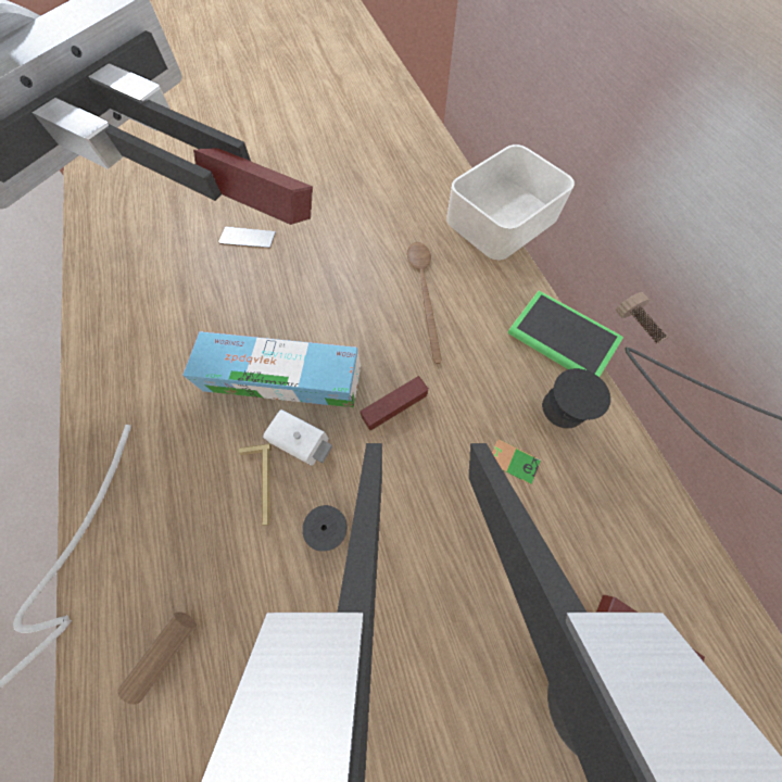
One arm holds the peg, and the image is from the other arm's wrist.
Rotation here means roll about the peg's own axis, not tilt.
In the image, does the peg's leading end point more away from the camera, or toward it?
Toward
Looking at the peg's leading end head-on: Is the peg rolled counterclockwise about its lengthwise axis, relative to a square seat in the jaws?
No
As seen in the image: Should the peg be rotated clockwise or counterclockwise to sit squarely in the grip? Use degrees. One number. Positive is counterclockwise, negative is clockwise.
28
